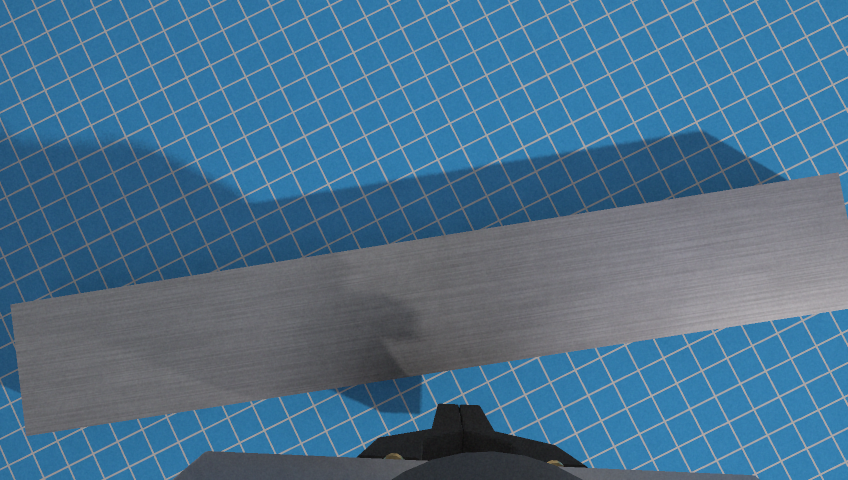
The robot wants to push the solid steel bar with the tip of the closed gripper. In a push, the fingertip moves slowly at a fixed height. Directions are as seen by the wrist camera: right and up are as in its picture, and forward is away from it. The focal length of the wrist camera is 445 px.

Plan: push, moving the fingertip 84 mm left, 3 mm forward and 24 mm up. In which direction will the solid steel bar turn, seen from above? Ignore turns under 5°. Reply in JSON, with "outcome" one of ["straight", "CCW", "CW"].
{"outcome": "CW"}

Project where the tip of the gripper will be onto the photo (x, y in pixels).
(206, 352)

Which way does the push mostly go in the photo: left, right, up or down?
left

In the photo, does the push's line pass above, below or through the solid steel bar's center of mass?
Below it

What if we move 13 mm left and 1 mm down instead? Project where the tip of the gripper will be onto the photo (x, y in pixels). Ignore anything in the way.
(417, 431)
